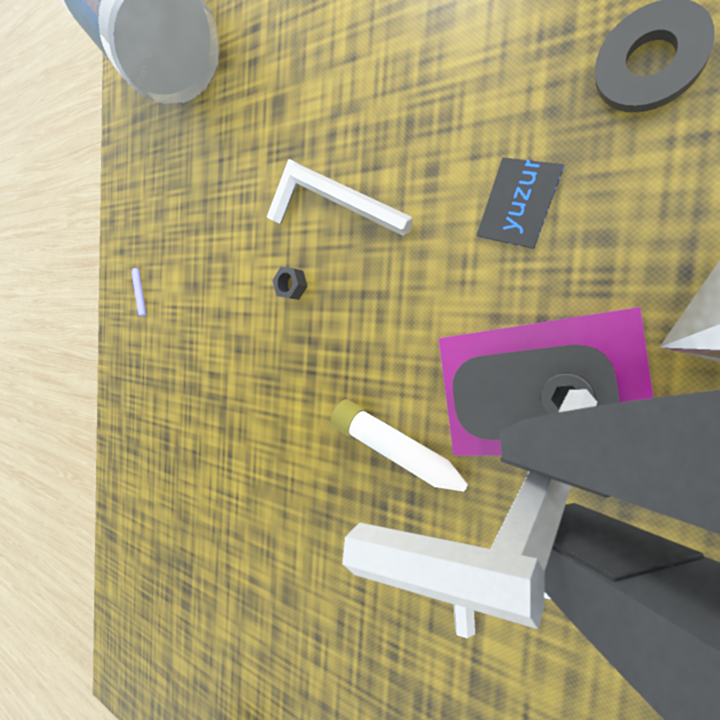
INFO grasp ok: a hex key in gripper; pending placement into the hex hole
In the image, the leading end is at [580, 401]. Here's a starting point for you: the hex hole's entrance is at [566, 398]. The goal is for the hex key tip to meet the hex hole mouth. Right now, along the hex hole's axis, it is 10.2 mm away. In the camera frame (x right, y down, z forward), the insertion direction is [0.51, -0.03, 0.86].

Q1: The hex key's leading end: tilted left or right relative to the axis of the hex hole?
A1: Right
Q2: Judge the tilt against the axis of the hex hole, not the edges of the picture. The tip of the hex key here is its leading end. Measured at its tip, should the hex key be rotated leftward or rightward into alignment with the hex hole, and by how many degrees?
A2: Leftward, 4°
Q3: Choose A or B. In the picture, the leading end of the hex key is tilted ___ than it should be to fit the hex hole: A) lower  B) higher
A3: B
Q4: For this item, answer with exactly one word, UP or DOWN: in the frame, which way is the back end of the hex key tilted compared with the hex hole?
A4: DOWN
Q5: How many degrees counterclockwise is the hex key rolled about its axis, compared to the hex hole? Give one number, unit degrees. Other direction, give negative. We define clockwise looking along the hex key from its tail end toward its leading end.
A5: -2
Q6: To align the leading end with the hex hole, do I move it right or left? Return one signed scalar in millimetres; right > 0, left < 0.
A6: -4.5
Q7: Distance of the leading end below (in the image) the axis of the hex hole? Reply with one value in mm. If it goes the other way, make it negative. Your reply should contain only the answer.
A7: -0.5
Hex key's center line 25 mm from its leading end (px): [565, 436]
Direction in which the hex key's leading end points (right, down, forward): [0.55, -0.26, 0.79]
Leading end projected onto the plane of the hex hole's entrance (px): [582, 397]
